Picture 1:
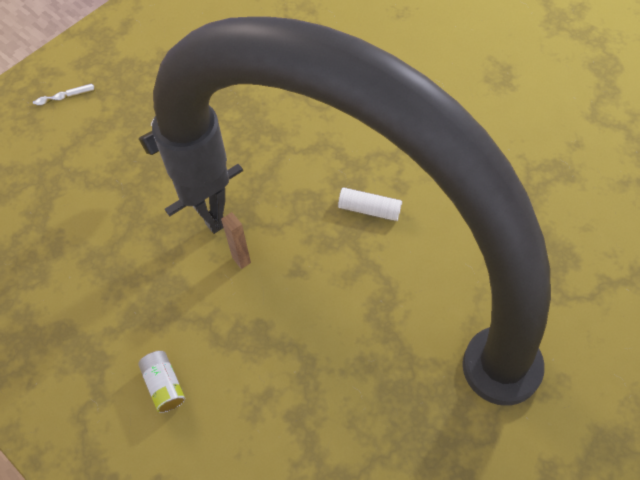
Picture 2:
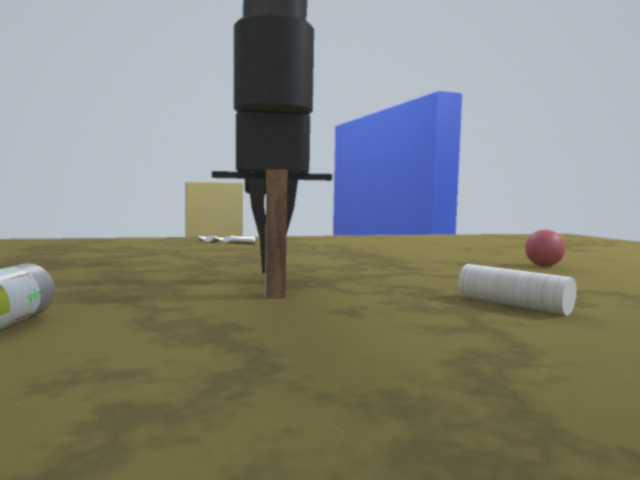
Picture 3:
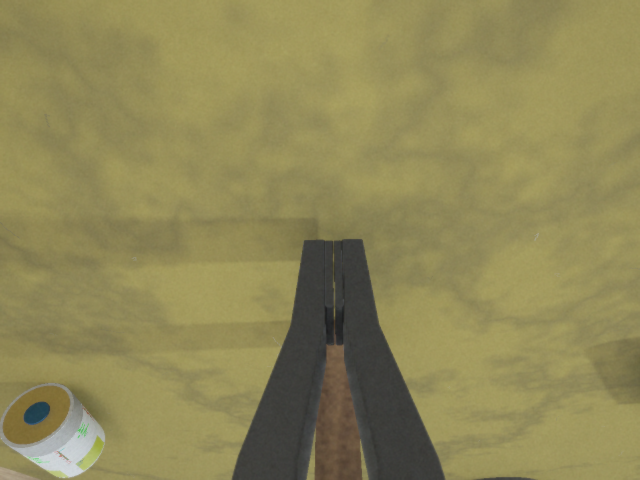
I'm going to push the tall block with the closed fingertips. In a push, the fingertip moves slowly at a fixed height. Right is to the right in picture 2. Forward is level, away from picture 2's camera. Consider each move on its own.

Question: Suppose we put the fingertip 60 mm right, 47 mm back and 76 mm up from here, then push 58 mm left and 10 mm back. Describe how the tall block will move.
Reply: It starts to tip over.

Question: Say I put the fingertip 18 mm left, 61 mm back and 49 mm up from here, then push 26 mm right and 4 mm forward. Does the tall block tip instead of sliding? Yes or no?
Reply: Yes
